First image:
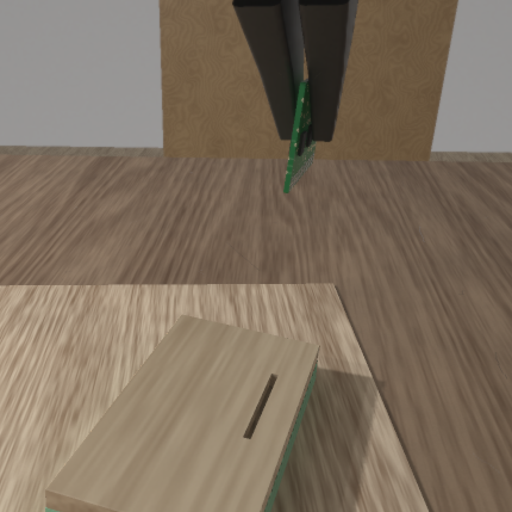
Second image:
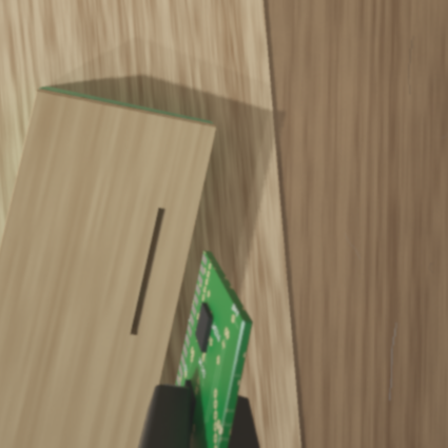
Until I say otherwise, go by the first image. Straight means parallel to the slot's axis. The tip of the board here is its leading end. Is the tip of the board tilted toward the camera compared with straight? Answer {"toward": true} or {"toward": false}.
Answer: {"toward": true}

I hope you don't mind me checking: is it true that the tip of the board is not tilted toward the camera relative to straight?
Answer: No

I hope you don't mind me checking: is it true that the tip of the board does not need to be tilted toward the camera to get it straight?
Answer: Yes

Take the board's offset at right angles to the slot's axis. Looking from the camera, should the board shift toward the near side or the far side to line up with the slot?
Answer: Near side

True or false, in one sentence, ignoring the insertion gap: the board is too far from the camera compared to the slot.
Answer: True, it is too far from the camera.
